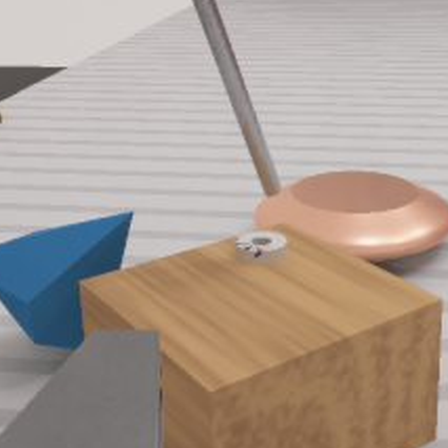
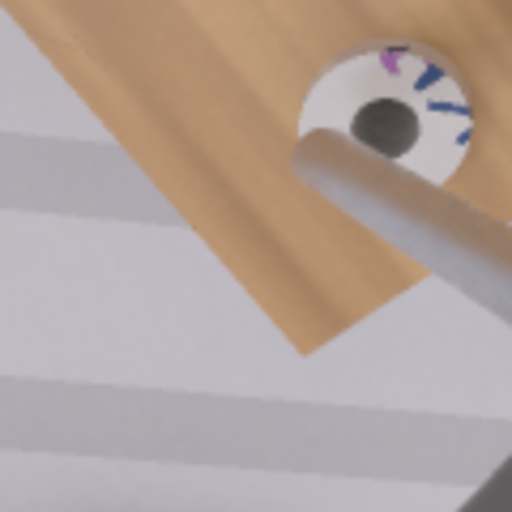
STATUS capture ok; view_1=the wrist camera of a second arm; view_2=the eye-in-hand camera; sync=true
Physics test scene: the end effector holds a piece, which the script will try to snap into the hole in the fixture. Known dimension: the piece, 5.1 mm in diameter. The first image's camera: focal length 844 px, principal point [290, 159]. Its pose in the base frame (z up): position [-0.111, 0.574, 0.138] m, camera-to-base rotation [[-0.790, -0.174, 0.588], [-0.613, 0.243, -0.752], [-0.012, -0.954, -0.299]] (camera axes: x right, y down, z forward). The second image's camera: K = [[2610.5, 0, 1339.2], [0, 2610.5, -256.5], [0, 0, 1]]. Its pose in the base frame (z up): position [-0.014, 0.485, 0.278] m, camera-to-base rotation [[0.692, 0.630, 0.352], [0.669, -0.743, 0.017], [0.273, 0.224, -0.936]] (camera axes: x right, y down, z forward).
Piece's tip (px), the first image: [273, 190]
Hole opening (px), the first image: [261, 241]
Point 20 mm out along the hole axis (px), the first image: [259, 173]
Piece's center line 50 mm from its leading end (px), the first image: [212, 25]
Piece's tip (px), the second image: [323, 158]
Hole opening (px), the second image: [385, 129]
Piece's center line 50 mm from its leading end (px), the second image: [481, 256]
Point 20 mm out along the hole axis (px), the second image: [368, 217]
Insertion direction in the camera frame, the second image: [-0.27, -0.22, 0.94]
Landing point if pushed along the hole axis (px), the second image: [340, 89]
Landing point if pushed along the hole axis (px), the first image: [274, 246]
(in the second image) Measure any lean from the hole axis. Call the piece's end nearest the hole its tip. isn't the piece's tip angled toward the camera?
no
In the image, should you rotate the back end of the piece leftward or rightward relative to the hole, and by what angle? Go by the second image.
Leftward, 13°
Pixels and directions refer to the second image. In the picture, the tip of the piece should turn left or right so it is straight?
right
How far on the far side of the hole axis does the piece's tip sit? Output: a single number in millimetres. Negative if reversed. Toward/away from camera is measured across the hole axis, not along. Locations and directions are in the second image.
-3.0
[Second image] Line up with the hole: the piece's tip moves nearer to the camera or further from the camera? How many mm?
Further, 3.0 mm
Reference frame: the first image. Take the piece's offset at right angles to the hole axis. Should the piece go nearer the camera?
No
